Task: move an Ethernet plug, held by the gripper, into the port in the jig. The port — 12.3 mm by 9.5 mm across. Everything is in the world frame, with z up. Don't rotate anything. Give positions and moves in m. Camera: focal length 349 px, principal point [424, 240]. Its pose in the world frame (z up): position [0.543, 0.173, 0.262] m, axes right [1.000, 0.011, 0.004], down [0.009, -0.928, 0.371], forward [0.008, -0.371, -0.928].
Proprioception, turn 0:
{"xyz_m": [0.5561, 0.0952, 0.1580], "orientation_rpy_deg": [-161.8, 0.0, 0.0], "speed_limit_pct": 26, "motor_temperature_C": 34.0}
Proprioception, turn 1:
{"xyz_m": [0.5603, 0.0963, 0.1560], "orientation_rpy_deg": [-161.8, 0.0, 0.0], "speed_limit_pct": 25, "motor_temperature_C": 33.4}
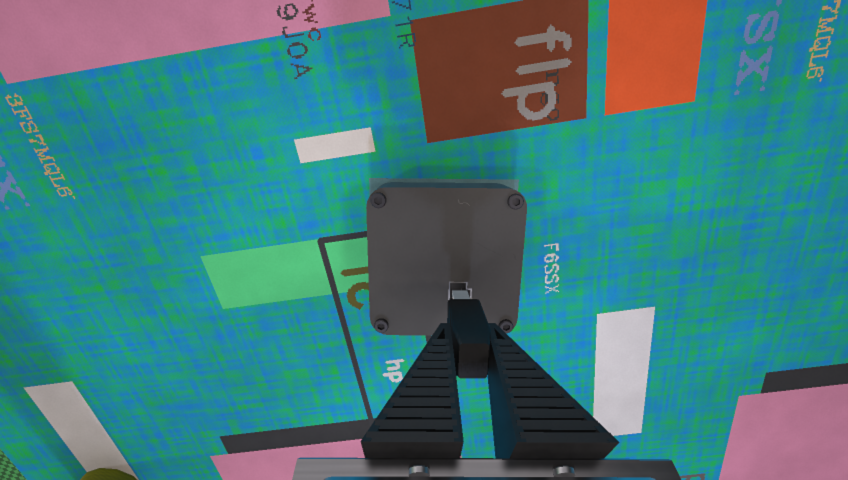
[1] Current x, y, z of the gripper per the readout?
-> [0.5603, 0.0963, 0.1560]

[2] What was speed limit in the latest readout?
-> 25%

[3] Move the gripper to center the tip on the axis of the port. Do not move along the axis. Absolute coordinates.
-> [0.5603, 0.0965, 0.1560]
